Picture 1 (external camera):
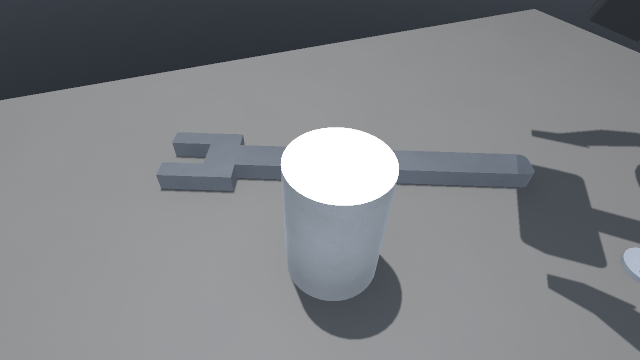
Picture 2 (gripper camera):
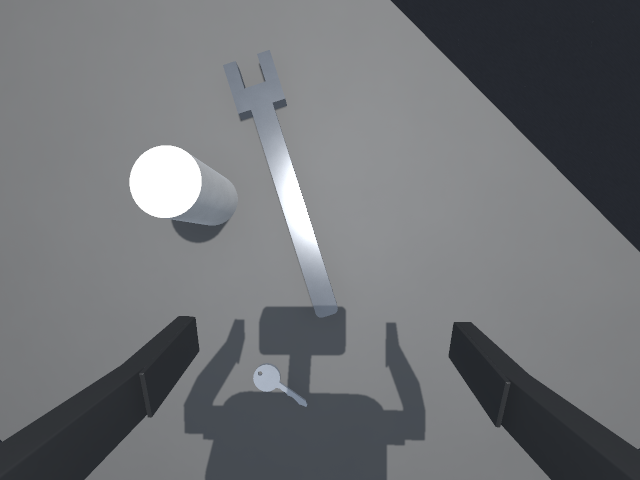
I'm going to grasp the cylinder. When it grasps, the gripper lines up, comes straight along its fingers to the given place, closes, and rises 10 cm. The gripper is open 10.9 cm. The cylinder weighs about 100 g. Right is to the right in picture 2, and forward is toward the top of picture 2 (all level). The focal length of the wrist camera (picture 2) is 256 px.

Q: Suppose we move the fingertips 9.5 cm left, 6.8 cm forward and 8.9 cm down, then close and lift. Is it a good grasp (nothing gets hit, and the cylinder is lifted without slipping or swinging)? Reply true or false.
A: true

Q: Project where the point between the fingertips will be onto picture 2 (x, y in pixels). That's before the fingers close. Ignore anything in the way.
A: (204, 207)

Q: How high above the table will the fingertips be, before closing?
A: 2.8 cm

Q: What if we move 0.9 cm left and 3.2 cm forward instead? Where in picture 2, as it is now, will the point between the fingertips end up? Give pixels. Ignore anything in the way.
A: (303, 261)

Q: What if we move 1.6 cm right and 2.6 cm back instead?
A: (359, 396)

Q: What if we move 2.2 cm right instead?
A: (374, 337)

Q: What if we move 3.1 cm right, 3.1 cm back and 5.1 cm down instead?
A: (373, 356)
